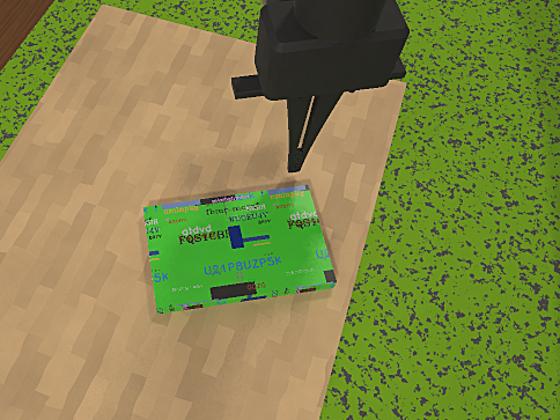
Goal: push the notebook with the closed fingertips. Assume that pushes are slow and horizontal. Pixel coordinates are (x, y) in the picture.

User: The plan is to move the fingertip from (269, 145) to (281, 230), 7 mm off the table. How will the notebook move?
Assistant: It slides, and turns clockwise by about 20° (seen from above).
